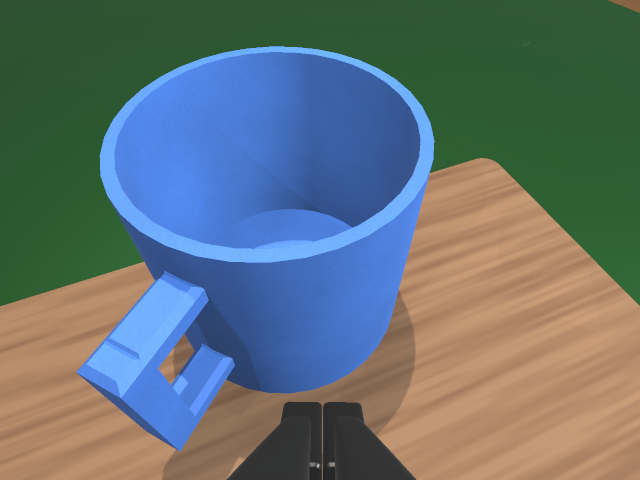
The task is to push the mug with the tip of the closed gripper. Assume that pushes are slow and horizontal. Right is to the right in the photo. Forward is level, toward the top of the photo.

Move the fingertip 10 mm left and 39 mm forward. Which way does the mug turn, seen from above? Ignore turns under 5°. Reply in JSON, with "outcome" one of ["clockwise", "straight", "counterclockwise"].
{"outcome": "straight"}

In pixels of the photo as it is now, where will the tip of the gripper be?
[289, 297]

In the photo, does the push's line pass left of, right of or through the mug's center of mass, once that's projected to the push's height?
Through it

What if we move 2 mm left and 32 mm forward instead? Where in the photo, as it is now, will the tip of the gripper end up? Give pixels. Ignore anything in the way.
[315, 320]
